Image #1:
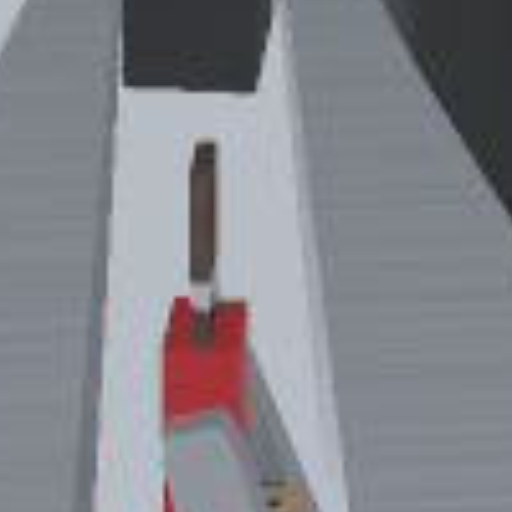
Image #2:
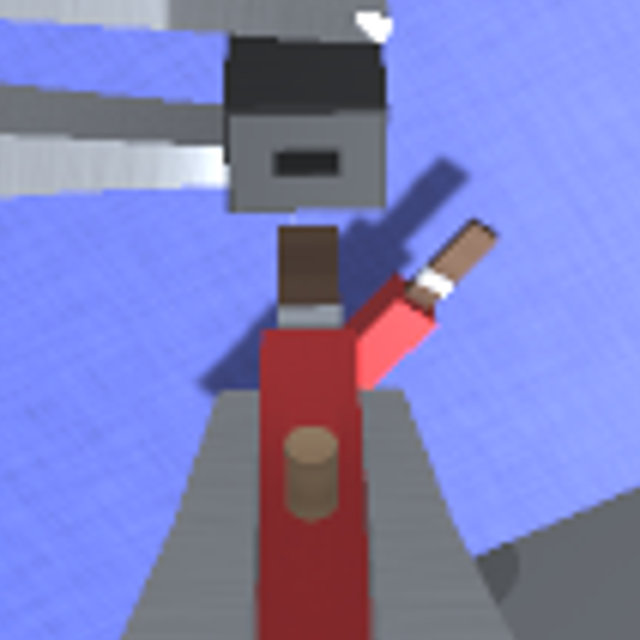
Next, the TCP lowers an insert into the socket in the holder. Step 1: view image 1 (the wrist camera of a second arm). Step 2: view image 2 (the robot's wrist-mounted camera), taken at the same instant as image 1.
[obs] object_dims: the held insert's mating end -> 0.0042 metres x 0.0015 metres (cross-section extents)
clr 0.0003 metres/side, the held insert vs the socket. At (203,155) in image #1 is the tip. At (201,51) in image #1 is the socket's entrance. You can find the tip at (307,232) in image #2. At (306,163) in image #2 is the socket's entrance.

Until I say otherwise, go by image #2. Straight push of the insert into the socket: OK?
Yes. It's lined up and straight, so slide it straight in.
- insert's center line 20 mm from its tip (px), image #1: (205,398)
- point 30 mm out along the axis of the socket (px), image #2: (311,449)
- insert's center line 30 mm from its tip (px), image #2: (313,549)
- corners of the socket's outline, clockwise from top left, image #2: (274,152), (337,151), (338,173), (275,174)
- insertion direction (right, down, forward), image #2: [-0.03, -0.47, 0.88]
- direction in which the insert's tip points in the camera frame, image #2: [-0.03, -0.47, 0.88]
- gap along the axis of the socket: 8.3 mm
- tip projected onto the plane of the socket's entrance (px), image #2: (306,163)
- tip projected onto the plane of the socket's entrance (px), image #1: (201,51)
